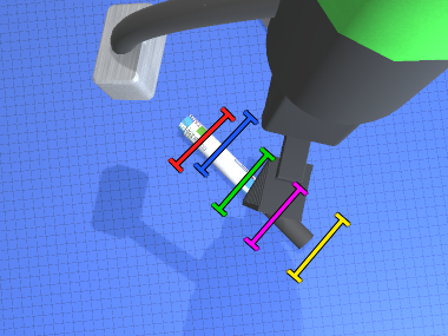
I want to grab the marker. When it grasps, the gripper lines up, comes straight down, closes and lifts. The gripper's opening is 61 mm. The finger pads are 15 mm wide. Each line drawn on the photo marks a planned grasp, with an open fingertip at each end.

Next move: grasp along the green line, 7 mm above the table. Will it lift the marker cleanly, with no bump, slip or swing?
Yes
